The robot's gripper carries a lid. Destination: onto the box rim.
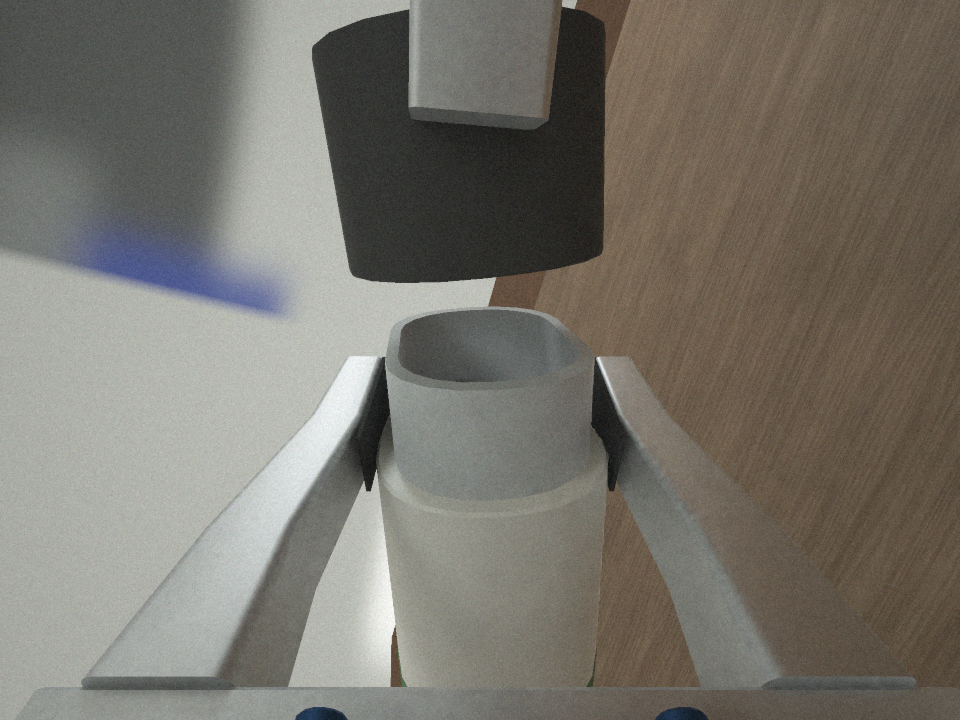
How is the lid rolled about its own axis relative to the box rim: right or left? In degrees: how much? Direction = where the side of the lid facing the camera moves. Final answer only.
Right, 3°
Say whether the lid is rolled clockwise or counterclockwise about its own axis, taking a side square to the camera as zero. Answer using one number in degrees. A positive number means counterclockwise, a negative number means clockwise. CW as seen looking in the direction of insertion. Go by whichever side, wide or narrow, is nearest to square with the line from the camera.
8
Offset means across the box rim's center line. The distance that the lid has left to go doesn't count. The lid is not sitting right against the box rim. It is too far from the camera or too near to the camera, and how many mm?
Too near to the camera, by 2.8 mm.
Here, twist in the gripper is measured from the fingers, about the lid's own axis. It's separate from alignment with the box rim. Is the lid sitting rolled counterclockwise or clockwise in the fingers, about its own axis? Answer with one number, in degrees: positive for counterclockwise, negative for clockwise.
5
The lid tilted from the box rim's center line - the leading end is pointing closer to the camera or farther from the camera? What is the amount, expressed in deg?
Farther, 1°
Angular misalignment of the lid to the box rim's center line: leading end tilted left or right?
Right
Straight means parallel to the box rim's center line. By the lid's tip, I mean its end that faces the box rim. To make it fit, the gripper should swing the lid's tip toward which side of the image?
Left
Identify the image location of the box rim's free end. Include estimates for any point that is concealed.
[481, 337]
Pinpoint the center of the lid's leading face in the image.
[466, 250]
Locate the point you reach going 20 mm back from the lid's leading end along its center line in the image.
[456, 138]
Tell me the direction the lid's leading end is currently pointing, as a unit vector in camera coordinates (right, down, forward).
[0.08, 0.93, 0.35]
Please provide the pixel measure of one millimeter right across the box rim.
4.7
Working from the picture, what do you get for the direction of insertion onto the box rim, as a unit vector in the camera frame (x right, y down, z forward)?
[0.03, 0.94, 0.33]
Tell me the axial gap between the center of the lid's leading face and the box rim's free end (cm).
1.85 cm
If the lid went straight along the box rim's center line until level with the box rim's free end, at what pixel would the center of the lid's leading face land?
[470, 341]
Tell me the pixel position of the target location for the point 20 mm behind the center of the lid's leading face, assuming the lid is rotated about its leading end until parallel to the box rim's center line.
[462, 138]
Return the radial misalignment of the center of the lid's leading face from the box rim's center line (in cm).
0.37 cm
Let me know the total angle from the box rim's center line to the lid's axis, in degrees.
3°
